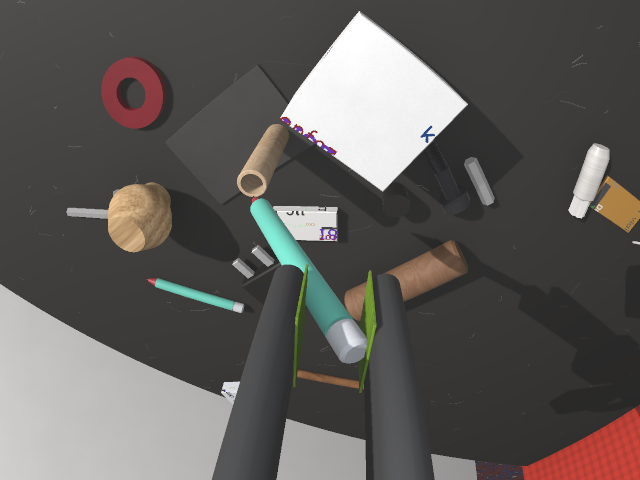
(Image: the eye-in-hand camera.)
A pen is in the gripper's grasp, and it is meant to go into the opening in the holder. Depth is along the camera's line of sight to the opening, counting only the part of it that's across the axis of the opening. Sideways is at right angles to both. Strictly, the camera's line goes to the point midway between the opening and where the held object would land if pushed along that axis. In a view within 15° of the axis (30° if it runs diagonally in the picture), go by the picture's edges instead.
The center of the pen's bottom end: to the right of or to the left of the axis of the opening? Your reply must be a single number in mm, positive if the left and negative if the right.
-3.2
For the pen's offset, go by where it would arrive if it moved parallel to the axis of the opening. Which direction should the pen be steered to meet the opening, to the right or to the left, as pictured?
It should be steered to the left.
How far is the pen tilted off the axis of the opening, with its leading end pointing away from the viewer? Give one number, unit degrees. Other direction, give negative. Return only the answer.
19
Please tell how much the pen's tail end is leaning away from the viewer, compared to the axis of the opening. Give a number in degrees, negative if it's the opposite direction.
-19
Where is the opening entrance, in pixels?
(251, 184)
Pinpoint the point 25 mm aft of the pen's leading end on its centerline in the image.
(270, 223)
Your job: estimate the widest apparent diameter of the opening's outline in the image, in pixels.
23 px
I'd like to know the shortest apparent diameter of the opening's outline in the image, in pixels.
19 px
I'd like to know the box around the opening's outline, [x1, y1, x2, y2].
[240, 173, 263, 194]
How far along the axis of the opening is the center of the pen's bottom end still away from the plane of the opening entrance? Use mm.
10.6 mm
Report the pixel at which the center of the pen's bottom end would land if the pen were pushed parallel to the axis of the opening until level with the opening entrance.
(258, 185)
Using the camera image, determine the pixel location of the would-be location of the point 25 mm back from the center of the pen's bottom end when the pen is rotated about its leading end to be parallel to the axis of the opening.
(238, 230)
